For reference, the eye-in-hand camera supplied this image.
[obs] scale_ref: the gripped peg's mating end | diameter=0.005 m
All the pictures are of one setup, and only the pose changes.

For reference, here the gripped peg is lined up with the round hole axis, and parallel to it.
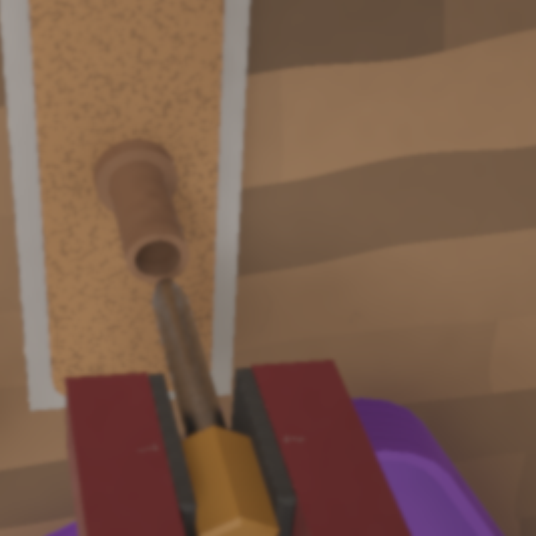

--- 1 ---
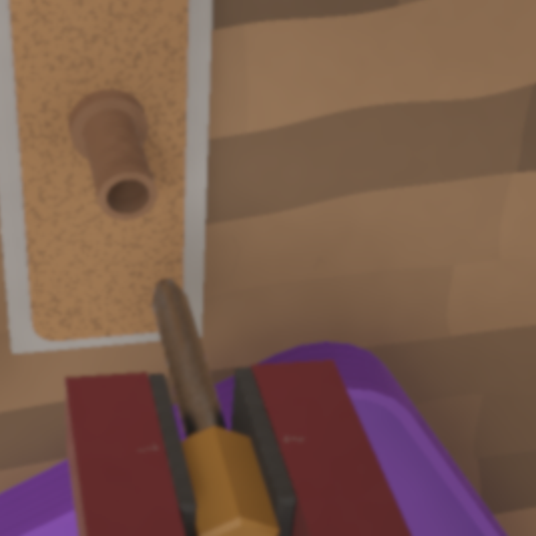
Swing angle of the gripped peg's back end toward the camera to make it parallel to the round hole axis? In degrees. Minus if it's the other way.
-1
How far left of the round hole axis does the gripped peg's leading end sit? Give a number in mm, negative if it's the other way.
-1.7
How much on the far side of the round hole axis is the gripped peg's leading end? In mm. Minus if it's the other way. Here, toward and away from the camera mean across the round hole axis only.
2.2
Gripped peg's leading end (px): [165, 286]
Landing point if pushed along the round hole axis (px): [141, 204]

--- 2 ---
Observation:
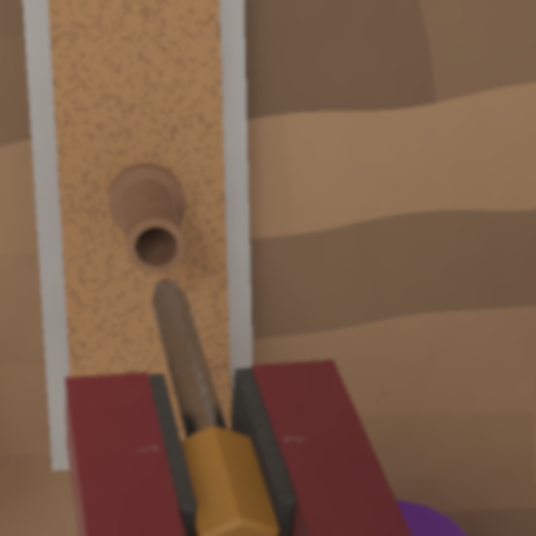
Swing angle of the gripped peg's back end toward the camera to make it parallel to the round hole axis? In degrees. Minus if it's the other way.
17
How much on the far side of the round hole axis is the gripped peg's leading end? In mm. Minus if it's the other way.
-2.3
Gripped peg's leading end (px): [165, 286]
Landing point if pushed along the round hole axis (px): [154, 232]

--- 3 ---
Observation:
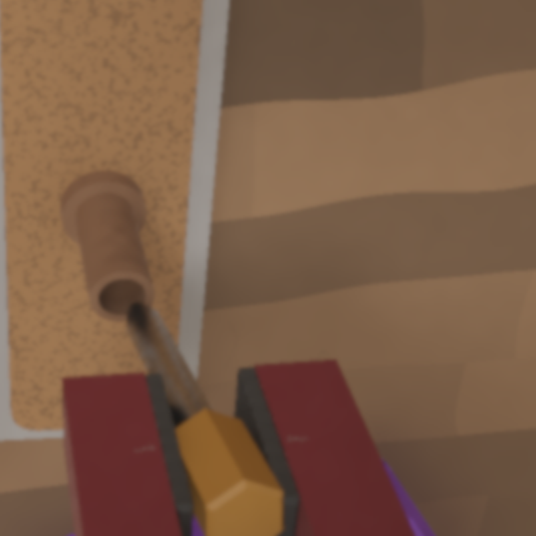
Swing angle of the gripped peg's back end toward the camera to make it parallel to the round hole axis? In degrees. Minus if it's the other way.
-10
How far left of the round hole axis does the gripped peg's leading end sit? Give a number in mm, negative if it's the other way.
-1.6
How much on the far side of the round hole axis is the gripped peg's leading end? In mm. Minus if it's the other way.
2.7
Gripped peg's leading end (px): [137, 311]
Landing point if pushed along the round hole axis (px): [136, 308]

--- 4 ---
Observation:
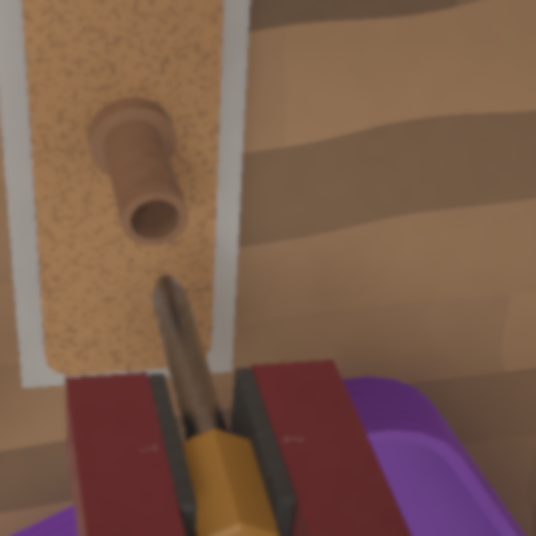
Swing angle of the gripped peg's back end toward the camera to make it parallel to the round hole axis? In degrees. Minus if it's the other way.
2
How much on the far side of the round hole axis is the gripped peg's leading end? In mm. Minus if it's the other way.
9.8
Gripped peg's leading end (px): [165, 282]
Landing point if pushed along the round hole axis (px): [163, 274]

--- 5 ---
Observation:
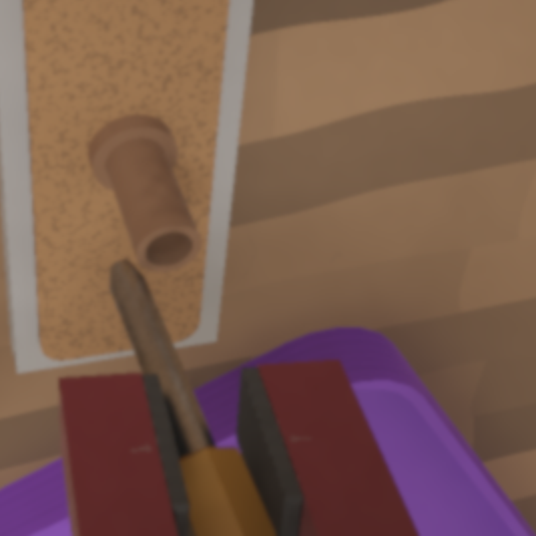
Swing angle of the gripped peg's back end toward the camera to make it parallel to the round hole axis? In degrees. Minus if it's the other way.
10
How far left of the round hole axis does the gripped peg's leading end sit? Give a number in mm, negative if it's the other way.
7.0
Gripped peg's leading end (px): [120, 266]
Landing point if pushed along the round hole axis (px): [117, 259]

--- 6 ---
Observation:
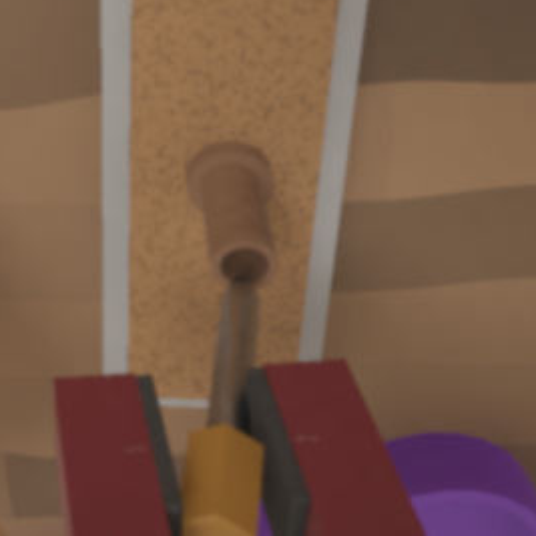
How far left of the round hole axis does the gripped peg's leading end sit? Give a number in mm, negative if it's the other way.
0.6
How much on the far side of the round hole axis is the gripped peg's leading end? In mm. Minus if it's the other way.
1.2
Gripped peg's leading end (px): [242, 283]
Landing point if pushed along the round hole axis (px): [241, 273]

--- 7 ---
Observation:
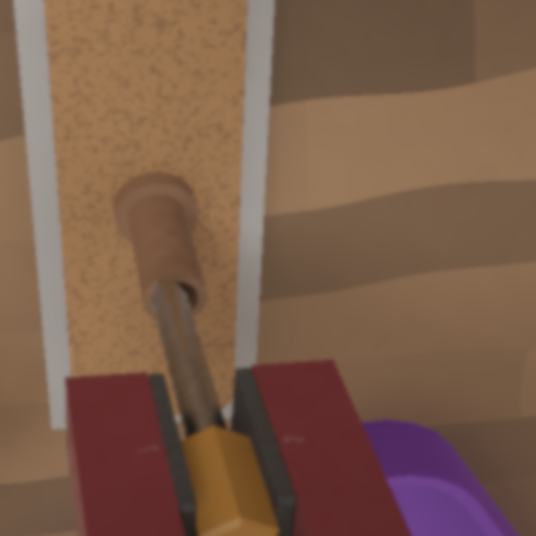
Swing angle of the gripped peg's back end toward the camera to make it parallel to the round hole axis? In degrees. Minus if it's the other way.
-1
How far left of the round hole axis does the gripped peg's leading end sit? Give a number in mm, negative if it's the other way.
0.9
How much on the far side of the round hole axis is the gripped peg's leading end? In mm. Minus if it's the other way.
-4.8
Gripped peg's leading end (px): [165, 286]
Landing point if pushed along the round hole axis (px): [163, 275]
